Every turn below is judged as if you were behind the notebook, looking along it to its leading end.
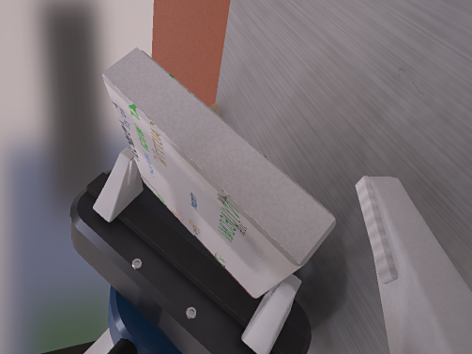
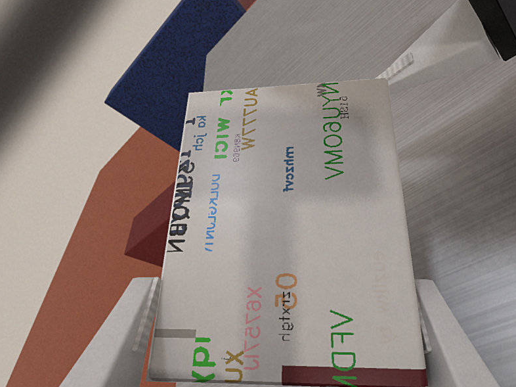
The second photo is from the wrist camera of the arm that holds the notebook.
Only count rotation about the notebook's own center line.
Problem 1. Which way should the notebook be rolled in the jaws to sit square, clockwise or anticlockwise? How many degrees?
clockwise, 7.8°
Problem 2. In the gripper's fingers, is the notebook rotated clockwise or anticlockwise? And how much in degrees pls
anticlockwise, 7.8°
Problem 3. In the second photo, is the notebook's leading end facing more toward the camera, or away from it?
away
